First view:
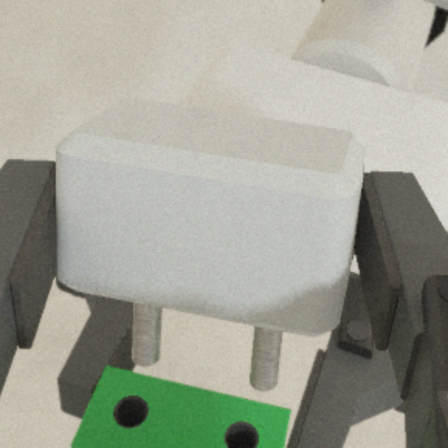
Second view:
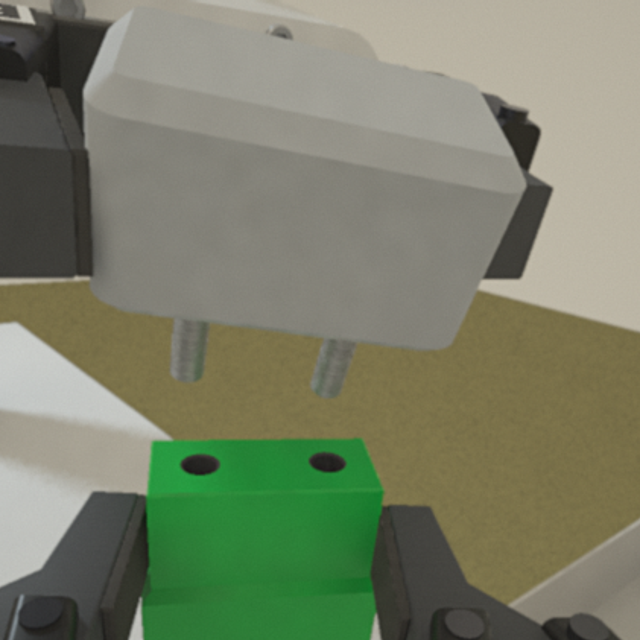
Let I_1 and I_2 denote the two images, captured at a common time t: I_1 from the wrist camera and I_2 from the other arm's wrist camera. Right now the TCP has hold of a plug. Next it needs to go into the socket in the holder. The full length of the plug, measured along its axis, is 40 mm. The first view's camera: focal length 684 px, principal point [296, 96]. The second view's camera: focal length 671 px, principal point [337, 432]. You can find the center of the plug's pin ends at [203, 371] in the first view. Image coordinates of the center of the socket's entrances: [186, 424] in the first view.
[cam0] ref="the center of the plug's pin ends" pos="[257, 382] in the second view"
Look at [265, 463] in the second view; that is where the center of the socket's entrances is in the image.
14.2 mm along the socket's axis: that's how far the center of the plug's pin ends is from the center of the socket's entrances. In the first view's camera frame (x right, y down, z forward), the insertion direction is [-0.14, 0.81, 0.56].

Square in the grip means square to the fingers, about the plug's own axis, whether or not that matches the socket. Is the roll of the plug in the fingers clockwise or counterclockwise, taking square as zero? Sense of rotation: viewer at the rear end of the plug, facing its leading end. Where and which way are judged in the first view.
Clockwise
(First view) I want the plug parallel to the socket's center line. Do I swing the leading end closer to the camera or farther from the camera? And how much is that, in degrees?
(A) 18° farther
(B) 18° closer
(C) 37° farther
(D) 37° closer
A
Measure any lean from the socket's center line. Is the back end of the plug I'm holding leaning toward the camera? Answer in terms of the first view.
No.
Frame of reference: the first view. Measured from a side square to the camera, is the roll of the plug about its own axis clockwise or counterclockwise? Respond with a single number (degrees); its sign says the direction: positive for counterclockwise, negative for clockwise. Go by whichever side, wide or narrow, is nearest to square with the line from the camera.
-15
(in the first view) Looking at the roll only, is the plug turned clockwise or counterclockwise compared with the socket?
Clockwise
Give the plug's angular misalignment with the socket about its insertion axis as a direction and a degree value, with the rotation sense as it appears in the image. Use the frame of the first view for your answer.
clockwise 3 deg
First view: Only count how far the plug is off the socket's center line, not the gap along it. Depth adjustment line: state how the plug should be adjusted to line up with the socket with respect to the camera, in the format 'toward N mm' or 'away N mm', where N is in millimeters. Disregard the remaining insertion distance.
toward 0.7 mm
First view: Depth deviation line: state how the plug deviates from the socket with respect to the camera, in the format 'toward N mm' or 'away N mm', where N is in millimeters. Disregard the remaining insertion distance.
away 0.7 mm
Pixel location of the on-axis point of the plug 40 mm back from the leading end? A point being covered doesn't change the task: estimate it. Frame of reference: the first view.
[220, 131]
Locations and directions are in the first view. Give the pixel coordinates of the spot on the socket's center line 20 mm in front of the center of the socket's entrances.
[192, 352]
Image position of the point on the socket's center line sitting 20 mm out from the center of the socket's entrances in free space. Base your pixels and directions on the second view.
[272, 339]
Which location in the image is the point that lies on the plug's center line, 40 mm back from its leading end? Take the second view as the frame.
[321, 79]
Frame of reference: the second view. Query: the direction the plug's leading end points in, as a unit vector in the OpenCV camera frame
[-0.24, 0.66, 0.71]
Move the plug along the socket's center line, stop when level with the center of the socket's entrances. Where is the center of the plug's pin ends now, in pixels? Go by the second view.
[253, 467]
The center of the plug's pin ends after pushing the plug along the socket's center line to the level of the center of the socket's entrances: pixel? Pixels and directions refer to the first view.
[198, 421]
